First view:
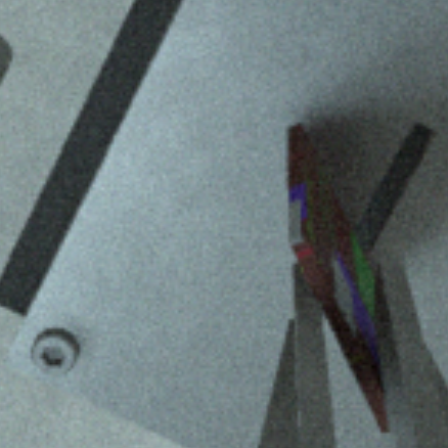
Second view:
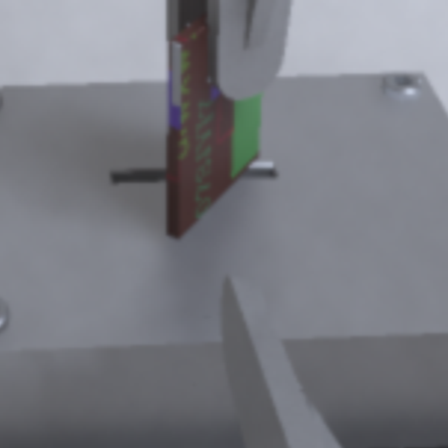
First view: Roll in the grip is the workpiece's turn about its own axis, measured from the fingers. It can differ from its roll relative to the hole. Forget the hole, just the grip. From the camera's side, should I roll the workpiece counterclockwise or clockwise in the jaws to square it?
clockwise
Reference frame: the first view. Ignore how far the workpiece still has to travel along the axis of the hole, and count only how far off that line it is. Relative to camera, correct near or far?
Far
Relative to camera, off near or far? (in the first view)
Near
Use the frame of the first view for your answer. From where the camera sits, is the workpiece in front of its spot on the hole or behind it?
in front
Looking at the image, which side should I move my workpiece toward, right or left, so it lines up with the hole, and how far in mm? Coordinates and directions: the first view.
Right, 6.1 mm
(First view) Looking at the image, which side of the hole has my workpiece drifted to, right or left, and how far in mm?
Left, 6.1 mm
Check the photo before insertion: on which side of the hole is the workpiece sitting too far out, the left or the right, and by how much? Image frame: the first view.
The left, 6.1 mm
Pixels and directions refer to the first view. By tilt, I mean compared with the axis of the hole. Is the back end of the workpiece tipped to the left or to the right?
right
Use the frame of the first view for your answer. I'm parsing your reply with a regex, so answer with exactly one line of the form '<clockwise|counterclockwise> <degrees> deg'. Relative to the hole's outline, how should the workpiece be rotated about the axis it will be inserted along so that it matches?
clockwise 51 deg
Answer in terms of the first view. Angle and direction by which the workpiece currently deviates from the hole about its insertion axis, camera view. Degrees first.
51° counterclockwise
